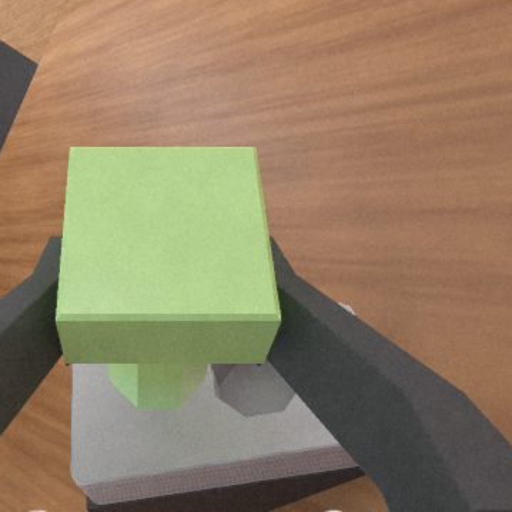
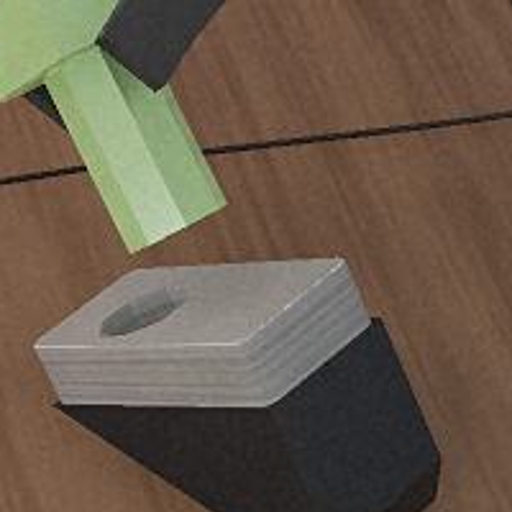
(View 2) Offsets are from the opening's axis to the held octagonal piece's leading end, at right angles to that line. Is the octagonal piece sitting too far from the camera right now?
No

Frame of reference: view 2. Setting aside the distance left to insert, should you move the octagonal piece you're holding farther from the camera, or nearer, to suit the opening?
Farther

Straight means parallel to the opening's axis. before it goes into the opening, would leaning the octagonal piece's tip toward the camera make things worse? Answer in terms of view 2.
yes

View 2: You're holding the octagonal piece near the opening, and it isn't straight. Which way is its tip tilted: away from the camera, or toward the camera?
toward

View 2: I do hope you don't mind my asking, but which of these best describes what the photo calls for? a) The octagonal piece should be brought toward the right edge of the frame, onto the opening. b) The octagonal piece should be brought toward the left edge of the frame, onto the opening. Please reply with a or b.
b

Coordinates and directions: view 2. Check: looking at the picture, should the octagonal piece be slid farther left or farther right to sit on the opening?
Farther left
